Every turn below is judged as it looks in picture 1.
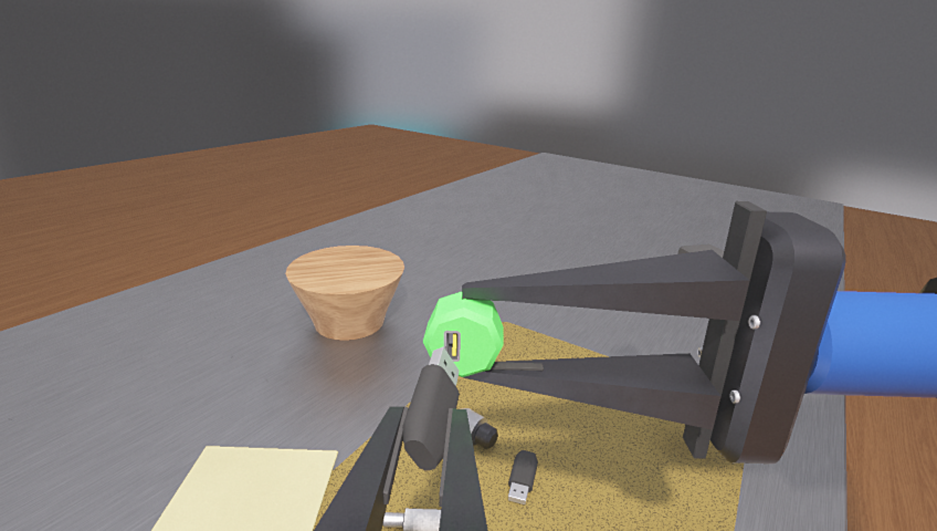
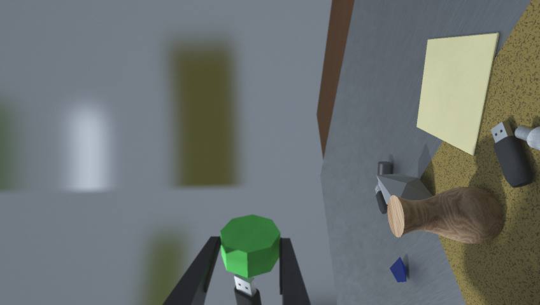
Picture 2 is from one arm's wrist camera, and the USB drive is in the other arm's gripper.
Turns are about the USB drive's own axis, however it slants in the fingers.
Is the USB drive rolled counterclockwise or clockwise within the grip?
Counterclockwise
